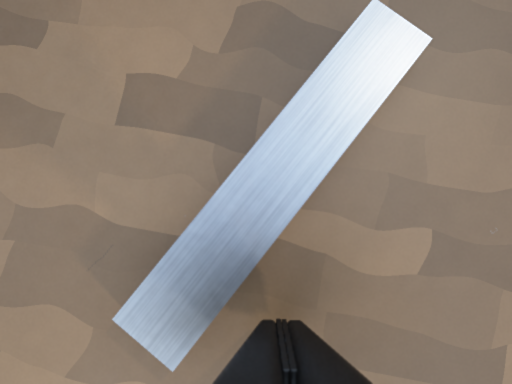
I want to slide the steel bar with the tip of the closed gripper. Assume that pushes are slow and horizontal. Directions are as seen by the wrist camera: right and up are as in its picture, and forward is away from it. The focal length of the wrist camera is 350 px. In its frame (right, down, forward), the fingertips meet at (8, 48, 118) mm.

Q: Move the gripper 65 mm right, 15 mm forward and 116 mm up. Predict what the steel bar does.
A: It slides along with almost no turn.

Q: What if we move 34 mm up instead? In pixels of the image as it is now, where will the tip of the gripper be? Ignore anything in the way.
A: (280, 233)

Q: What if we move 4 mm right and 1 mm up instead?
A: (292, 331)
